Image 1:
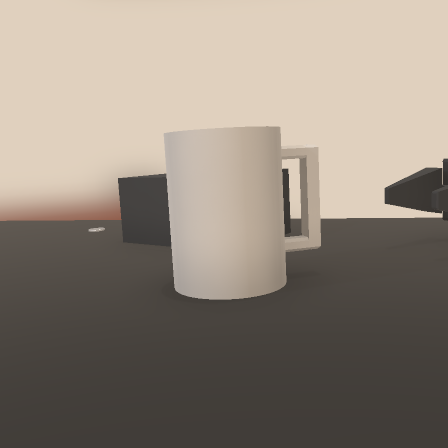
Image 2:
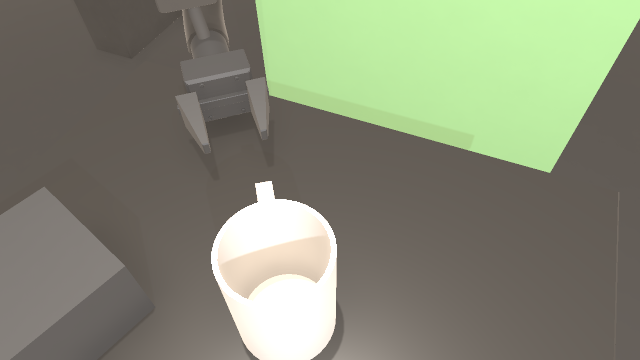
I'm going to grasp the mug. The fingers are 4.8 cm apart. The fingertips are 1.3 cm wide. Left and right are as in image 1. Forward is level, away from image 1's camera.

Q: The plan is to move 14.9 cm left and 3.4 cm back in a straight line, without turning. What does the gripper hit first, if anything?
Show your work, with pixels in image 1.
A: Path of the gripper's tip: [408, 198] to [219, 213]
Height above the table: 4.5 cm to 4.5 cm
After 9.3 cm, a finger hits the mug at [315, 202].
Answer: The mug
